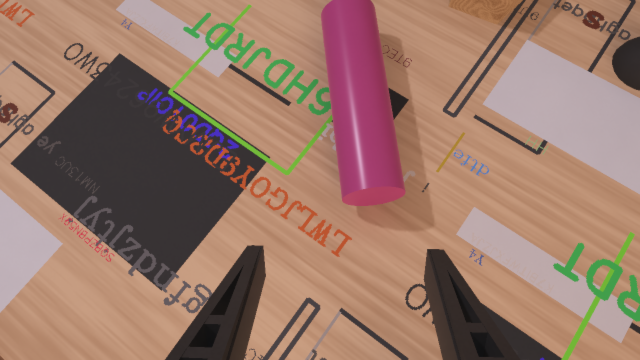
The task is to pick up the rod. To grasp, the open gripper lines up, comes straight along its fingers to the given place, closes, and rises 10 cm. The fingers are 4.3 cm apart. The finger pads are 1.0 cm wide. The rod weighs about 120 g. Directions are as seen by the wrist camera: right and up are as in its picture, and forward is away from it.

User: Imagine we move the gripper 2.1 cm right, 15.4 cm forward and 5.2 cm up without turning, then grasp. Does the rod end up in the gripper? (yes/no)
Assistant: yes

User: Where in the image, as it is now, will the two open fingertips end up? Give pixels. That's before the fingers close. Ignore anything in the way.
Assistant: (329, 131) and (399, 131)
